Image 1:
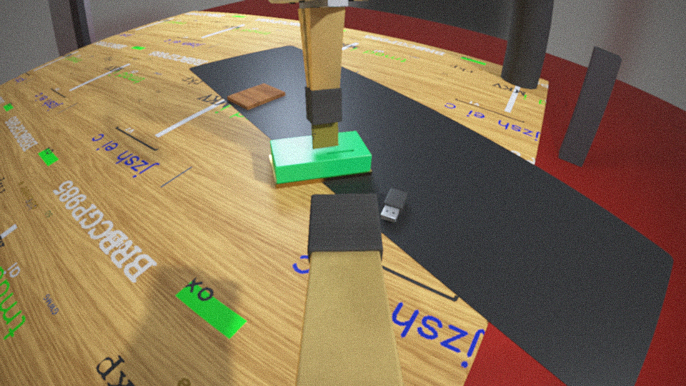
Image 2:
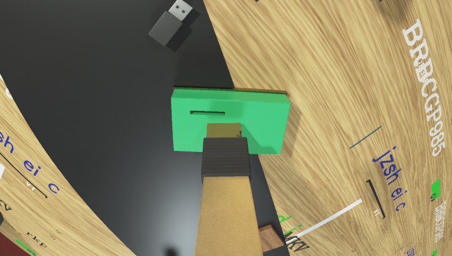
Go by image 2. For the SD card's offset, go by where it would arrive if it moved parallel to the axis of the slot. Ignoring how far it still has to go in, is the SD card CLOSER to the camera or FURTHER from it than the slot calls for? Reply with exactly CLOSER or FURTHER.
FURTHER
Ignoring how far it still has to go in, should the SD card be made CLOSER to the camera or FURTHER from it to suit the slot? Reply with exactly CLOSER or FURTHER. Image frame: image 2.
CLOSER
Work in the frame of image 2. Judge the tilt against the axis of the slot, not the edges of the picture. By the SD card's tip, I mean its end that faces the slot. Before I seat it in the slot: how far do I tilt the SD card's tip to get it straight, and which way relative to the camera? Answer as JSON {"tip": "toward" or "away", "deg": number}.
{"tip": "away", "deg": 10}
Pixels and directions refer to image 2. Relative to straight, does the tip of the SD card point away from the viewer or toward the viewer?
toward
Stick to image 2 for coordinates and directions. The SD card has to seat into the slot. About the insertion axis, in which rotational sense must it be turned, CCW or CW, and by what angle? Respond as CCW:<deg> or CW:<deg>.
CW:4
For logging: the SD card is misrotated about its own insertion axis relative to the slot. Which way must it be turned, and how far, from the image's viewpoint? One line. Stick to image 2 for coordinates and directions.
clockwise 4 degrees
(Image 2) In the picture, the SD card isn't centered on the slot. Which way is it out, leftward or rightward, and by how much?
Rightward, 11.9 mm
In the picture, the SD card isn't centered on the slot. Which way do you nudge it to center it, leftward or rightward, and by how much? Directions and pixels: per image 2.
Leftward, 11.9 mm
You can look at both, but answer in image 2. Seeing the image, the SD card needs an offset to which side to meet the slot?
The left
